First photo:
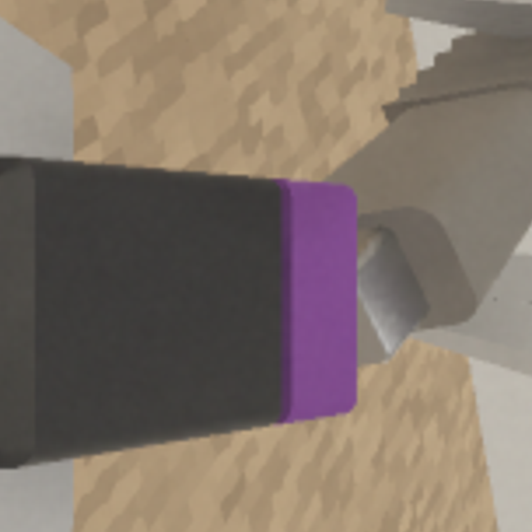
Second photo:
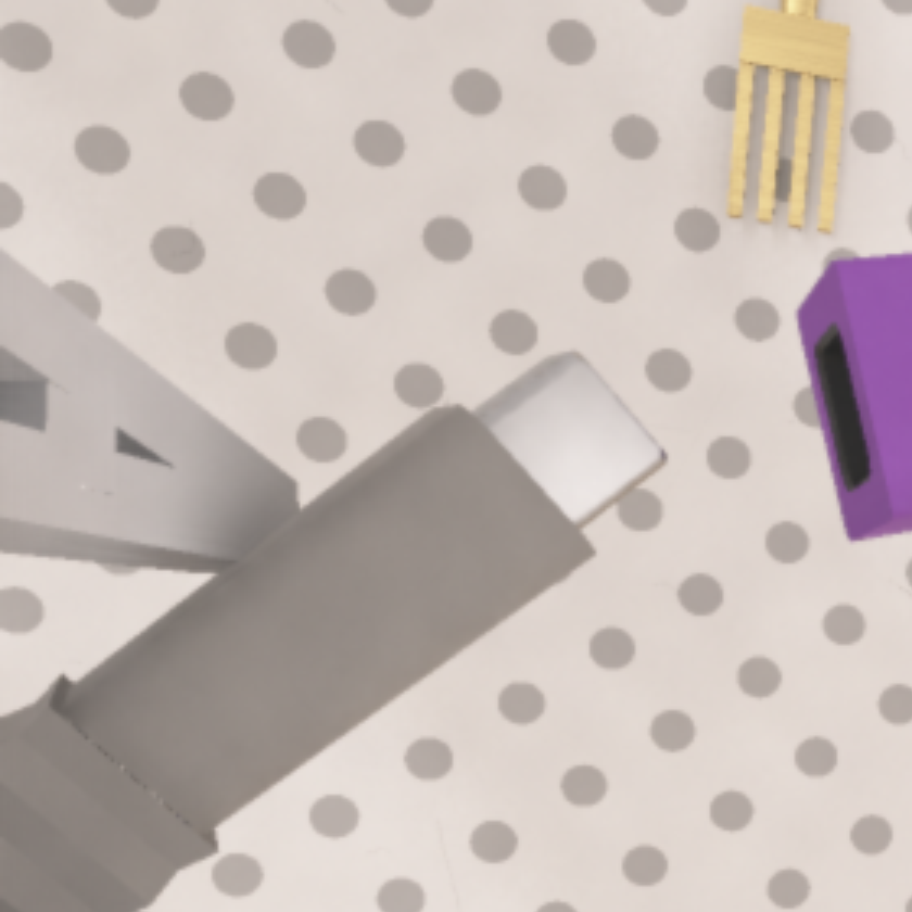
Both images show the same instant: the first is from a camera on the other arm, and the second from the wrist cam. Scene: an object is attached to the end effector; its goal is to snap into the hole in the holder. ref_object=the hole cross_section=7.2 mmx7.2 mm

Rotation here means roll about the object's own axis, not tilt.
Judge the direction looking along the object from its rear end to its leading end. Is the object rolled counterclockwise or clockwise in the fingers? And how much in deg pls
clockwise, 10 degrees

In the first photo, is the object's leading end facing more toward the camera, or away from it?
toward
